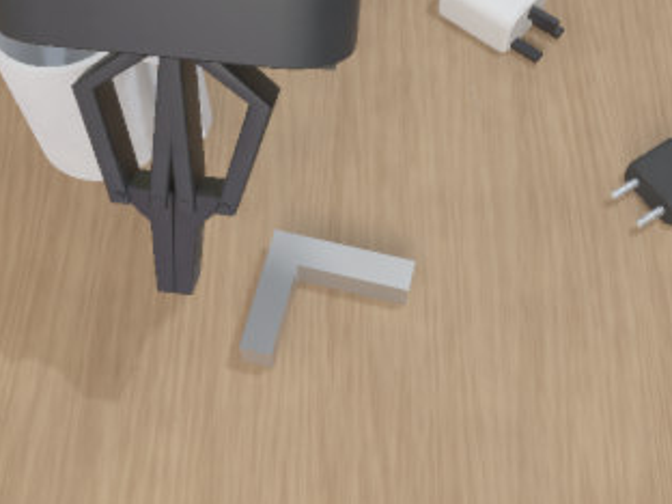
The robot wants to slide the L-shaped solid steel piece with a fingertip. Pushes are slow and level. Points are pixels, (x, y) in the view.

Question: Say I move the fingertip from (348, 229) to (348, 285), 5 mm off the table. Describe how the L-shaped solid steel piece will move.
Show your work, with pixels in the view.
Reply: In the view, it goes mostly down.
The center of mass is at (312, 285).
The push's line passes right of the center of mass.
Pushing down, right of the center of mass, turns it clockwise.
Answer: It slides, and turns clockwise by about 20° (seen from above).
